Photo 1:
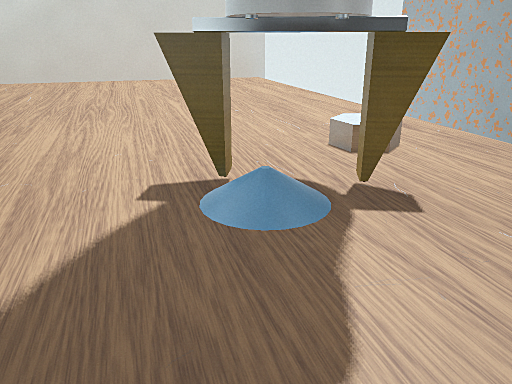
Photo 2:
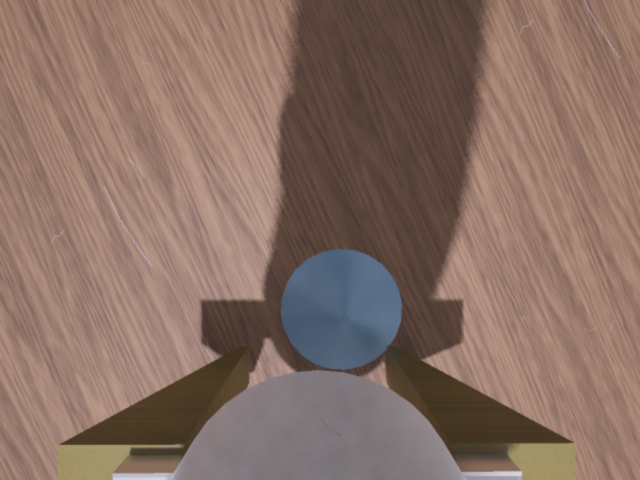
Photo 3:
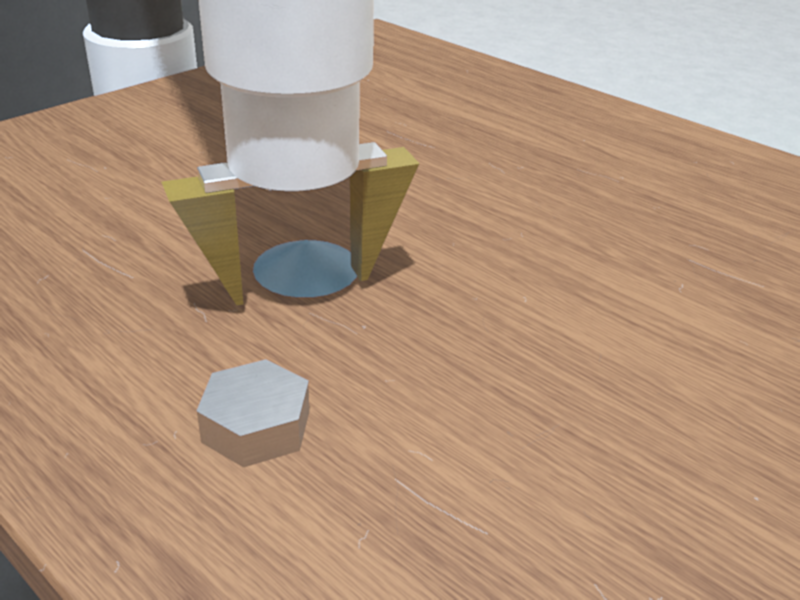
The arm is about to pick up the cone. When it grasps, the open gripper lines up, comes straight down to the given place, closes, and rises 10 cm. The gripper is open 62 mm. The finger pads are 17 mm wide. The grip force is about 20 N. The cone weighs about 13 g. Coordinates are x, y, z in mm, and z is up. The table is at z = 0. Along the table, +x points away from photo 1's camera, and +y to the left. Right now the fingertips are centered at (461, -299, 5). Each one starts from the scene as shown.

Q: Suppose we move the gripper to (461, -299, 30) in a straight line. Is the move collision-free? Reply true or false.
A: true

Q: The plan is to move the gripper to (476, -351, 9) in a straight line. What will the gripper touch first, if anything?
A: Nothing

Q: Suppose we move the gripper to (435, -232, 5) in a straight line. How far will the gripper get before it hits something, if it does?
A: About 27 mm
